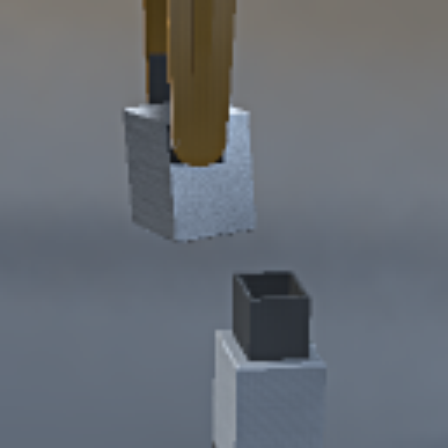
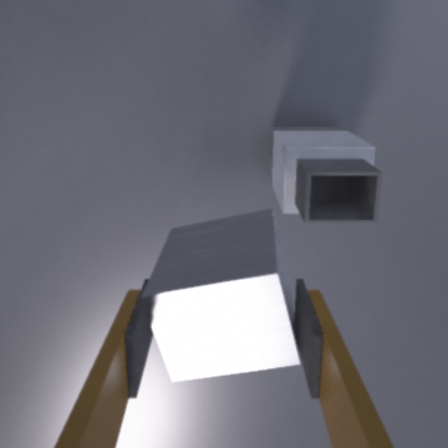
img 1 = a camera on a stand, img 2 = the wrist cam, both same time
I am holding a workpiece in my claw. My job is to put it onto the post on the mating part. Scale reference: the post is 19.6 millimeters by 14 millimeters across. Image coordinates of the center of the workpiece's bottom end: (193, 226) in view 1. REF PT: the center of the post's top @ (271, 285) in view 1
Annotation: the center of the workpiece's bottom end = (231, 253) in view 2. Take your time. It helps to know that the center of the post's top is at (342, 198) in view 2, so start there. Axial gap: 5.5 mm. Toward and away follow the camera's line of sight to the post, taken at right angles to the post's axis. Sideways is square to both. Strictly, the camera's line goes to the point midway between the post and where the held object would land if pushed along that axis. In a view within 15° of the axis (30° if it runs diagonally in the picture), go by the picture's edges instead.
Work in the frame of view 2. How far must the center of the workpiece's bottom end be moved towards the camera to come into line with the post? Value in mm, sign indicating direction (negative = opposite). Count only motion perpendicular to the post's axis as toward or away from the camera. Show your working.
View 2: leading end at (231, 253), post at (342, 198)
View 1: leading end at (193, 226), post at (271, 285)
Let g be the gap along the axis, d the offset away from view 2's camera, and s the offset to the right in view 2
s ≈ -32.2 mm
In view 2 it looks -6.5 mm out along the axis: 0.42 g + 0.85 d + 0.31 s = -6.5
In view 1 it looks 13.5 mm out along the axis: 0.95 g - 0.18 d - 0.26 s = 13.5
Solving: g = 5.6 mm, d = 1.3 mm
=> 1.3
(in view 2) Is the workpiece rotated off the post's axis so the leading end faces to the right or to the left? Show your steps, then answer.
Leading end at (231, 253)
20 mm back along its center line: (225, 303)
If it were straight, that would be at (233, 297)
The difference has a component of 10.0 px to the left
At about 4.68 px/mm, that's 10.0 / 4.68 = 2.1 mm
Its back end leans asin(2.1 / 20) = 6° that way, so its leading end points to the right
=> right
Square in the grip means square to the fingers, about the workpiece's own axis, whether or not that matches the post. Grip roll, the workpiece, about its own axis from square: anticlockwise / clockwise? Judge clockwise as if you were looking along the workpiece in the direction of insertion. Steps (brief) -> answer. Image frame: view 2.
Across its leading end, its midline runs from (183, 262) to (281, 244)
Square in the fingers, that would run from (181, 251) to (282, 255)
So it's rolled about 15° anticlockwise
=> anticlockwise
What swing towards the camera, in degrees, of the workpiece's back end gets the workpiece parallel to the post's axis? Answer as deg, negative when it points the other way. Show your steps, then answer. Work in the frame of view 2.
Leading end at (231, 253)
20 mm back along its center line: (225, 303)
If it were straight, that would be at (233, 297)
The difference has a component of 3.3 px further from the camera
At about 4.28 px/mm, that's 3.3 / 4.28 = 0.8 mm
Its back end leans asin(0.8 / 20) = 2° that way, so its leading end points nearer to the camera
=> 2
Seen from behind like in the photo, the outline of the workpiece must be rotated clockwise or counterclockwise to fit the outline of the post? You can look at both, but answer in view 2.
clockwise
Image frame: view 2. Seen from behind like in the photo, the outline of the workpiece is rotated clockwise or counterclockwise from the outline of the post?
counterclockwise
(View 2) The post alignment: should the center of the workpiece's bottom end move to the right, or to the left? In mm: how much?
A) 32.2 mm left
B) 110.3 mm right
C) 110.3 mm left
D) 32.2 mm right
D
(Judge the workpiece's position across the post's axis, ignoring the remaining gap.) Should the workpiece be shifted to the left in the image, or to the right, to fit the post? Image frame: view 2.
It should be shifted to the right.
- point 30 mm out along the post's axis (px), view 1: (275, 159)
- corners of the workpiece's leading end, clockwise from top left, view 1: (132, 223), (209, 210), (256, 229), (176, 243)
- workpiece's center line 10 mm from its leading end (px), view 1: (190, 185)
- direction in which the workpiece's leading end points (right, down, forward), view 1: [0.07, 0.95, 0.31]
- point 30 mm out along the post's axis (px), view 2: (387, 250)
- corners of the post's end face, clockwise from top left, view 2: (306, 172), (382, 172), (377, 223), (304, 223)
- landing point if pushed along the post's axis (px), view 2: (231, 243)
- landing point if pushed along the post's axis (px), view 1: (193, 248)
